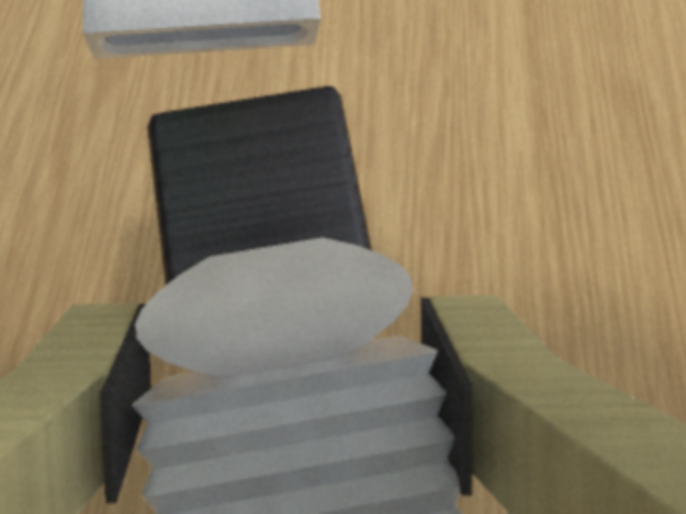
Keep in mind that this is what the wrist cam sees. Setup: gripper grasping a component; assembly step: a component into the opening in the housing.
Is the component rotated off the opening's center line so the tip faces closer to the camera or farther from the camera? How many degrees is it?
Closer, 4 deg
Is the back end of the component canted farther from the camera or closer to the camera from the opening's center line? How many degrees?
Farther, 4 deg
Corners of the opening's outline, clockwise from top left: (103, 38), (301, 25), (298, 40), (109, 52)
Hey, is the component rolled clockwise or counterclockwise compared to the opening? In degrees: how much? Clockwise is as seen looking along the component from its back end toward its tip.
Counterclockwise, 3 deg
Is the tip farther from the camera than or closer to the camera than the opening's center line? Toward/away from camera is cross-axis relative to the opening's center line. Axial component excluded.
Farther
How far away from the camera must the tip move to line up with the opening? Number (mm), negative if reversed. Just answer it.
-2.6
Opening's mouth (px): (204, 39)
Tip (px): (243, 102)
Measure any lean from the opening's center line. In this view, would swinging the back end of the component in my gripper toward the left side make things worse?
No
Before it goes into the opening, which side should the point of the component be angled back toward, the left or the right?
It should be angled back toward the right.
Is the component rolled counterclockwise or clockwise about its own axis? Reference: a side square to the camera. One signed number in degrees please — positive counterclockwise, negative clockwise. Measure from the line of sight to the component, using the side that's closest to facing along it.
0
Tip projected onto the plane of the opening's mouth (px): (238, 43)
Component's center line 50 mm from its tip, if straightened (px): (272, 470)
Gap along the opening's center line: 10.0 mm
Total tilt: 6 deg
